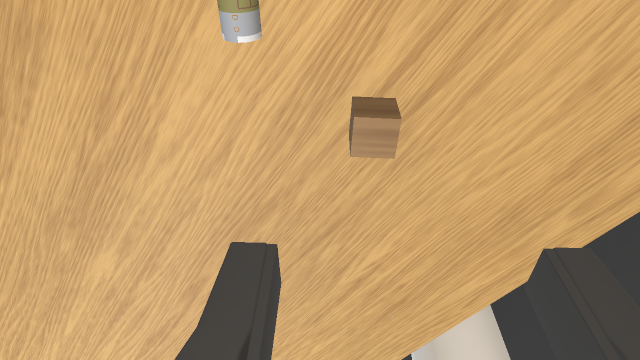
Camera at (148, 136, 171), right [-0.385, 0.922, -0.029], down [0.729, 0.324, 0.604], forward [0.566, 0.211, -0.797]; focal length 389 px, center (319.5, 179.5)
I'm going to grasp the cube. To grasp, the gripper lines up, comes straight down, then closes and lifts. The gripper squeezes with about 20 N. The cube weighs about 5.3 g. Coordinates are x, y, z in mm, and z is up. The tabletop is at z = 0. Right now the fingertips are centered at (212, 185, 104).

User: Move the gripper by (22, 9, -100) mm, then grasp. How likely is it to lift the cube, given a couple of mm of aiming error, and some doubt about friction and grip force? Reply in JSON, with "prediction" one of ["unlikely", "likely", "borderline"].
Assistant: {"prediction": "likely"}

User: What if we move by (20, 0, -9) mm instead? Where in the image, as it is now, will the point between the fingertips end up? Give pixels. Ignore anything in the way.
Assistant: (366, 281)
